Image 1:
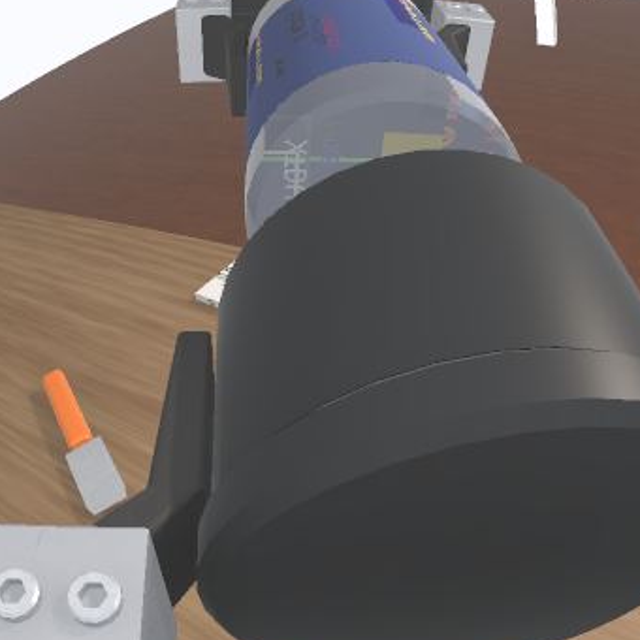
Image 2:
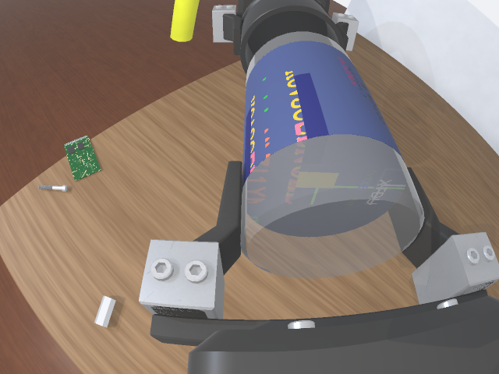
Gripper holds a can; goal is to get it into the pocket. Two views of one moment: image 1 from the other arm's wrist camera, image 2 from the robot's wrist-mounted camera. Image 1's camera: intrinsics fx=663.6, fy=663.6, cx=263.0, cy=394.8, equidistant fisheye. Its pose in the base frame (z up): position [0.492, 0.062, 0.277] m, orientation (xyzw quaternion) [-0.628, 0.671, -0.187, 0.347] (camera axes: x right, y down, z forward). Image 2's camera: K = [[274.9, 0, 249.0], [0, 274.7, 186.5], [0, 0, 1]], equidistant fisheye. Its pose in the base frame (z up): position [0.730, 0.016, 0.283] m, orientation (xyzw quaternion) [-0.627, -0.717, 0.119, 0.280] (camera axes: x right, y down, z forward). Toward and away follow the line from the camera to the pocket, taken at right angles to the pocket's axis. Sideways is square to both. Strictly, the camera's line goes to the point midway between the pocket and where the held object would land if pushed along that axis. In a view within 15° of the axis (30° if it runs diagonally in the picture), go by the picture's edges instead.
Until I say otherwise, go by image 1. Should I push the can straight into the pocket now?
Yes. It's lined up and straight, so push it straight in.
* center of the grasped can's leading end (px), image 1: (391, 224)
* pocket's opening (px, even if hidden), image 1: (421, 328)
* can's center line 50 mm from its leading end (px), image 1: (359, 115)
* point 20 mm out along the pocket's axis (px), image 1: (401, 253)
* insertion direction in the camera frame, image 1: [0.02, 0.76, -0.65]
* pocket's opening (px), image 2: (293, 55)
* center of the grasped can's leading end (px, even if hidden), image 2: (300, 79)
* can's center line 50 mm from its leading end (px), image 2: (315, 142)
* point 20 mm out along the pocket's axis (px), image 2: (297, 70)
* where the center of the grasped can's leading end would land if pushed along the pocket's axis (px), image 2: (293, 55)
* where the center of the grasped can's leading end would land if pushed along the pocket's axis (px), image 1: (421, 330)
